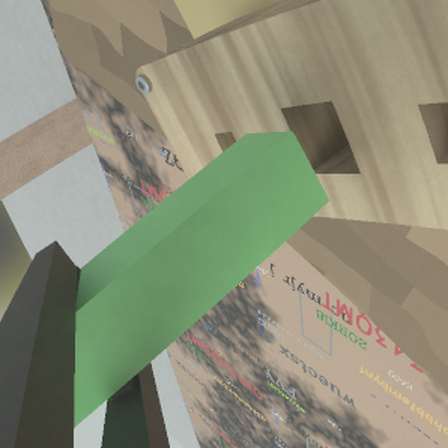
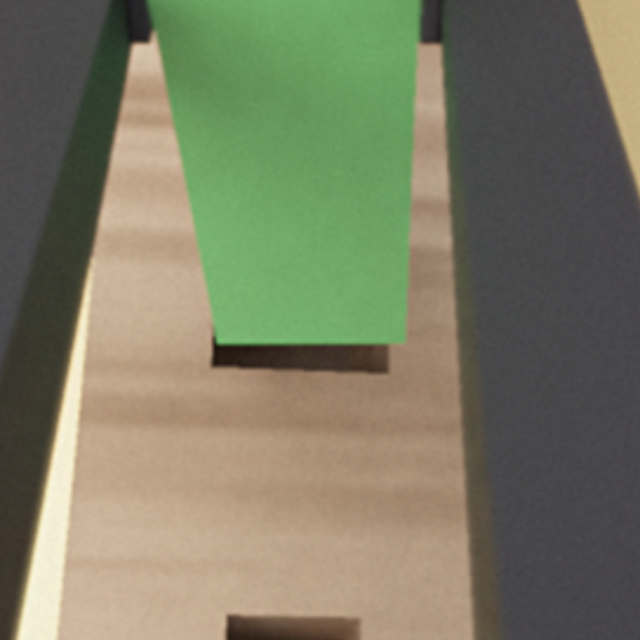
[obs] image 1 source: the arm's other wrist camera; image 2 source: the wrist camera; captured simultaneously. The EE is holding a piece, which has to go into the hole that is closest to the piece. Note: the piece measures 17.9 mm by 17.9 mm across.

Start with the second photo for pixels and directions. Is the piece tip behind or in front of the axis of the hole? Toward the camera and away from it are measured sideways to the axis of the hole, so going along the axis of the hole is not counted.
In front
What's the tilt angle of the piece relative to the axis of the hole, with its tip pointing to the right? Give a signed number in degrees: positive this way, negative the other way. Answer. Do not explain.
7
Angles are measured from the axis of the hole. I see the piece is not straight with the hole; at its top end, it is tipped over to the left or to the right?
It is tipped to the left.
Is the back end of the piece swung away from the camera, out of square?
Yes
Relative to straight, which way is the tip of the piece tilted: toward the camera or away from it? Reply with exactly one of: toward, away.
toward
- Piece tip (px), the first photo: (287, 165)
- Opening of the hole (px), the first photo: (319, 139)
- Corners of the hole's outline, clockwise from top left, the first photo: (280, 108), (332, 101), (360, 174), (308, 173)
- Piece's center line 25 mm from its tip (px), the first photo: (207, 233)
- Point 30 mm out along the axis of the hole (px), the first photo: (229, 202)
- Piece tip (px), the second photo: (313, 255)
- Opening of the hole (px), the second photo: (302, 283)
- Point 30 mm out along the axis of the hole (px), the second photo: (329, 174)
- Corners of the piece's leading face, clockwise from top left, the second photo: (227, 172), (403, 172), (405, 343), (217, 343)
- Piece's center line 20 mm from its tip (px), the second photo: (306, 162)
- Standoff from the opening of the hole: 13.4 mm
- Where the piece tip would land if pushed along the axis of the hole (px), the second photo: (302, 298)
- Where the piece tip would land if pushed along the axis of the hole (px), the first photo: (324, 139)
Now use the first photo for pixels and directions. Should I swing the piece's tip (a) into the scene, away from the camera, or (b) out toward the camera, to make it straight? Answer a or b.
a
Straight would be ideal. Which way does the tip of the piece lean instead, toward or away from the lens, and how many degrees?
Toward the lens, 6°
